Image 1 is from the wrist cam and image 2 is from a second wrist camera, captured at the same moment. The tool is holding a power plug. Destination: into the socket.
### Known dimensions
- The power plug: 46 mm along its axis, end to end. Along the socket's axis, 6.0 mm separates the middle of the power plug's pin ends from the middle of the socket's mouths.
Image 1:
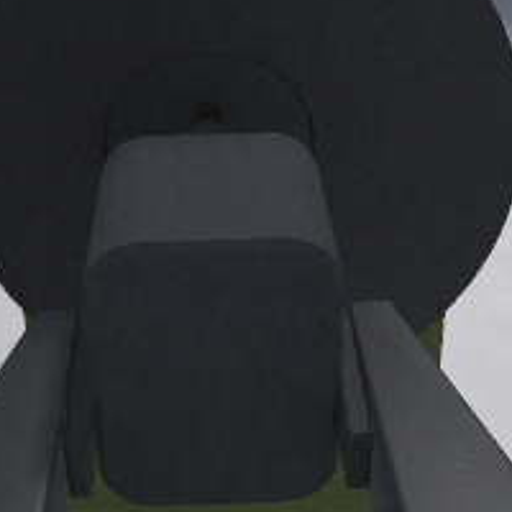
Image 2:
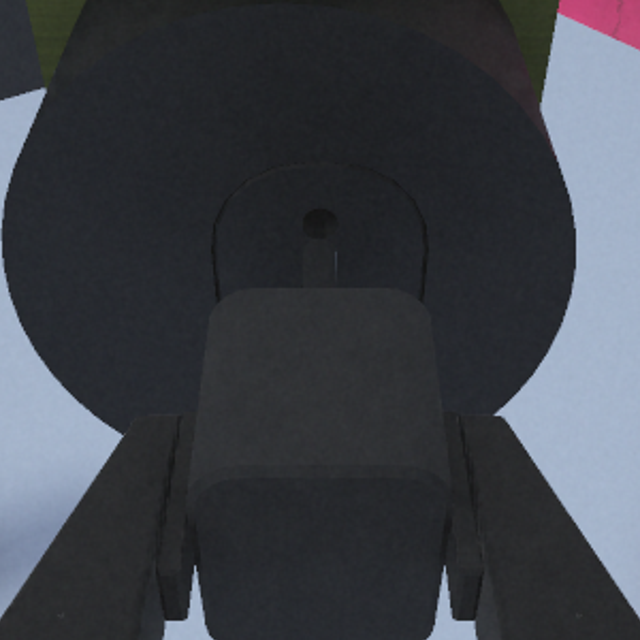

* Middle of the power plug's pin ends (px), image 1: (210, 198)
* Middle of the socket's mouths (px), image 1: (209, 180)
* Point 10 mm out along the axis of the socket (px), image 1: (210, 211)
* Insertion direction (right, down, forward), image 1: [-0.03, -0.51, 0.86]
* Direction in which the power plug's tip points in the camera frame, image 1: [-0.03, -0.51, 0.86]
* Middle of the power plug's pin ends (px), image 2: (319, 308)
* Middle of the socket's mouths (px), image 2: (319, 282)
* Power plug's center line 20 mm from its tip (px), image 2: (319, 409)
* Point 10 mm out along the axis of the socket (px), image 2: (319, 326)
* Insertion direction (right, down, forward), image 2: [0.00, -0.74, 0.68]
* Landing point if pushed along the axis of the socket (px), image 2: (319, 282)
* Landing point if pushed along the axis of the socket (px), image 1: (209, 180)

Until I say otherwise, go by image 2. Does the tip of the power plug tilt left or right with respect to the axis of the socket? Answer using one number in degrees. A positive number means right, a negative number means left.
0

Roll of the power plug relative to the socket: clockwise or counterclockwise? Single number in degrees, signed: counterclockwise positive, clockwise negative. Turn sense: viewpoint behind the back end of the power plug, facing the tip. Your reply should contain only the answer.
0

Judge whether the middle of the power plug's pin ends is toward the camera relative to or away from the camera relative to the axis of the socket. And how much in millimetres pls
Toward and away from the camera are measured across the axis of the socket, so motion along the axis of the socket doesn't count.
0.0 mm
